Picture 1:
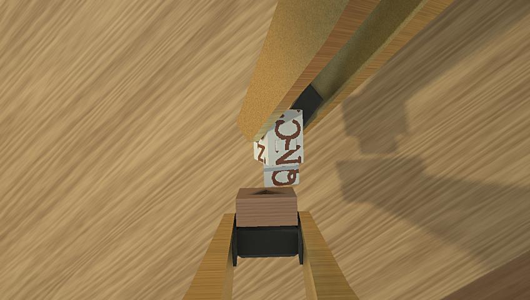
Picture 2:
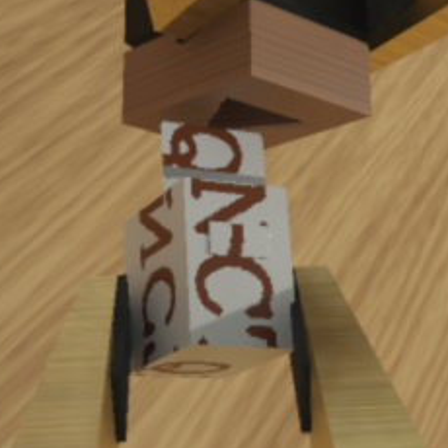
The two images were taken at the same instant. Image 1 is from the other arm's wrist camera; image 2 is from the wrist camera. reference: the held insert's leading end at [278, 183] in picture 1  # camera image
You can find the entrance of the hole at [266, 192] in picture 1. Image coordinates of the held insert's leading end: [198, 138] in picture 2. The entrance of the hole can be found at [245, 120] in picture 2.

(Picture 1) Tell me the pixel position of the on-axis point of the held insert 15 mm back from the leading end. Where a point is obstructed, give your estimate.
[277, 149]
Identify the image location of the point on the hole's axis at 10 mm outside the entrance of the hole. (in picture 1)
[265, 168]
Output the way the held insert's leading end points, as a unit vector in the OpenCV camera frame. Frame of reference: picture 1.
[0.03, 0.99, 0.13]
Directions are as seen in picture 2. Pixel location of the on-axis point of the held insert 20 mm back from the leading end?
[205, 276]
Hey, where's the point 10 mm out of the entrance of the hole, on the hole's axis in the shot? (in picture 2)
[246, 187]
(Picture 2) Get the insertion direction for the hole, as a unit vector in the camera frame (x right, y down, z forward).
[0.00, -0.93, 0.36]
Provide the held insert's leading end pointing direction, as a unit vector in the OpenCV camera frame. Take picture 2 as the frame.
[-0.05, -0.91, 0.40]
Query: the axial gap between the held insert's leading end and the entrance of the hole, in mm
3
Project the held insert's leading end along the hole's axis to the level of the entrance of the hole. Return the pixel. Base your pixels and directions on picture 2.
[198, 118]
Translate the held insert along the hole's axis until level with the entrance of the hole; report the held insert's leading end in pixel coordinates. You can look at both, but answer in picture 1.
[278, 190]
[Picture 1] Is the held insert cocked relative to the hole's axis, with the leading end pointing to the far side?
yes
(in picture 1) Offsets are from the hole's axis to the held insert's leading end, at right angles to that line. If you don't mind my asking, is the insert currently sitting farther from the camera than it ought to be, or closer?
farther
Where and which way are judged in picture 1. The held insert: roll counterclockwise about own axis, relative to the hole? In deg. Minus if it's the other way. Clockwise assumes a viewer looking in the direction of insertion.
17.1
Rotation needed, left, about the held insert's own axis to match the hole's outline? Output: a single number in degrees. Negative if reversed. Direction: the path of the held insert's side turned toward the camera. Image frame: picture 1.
17.1
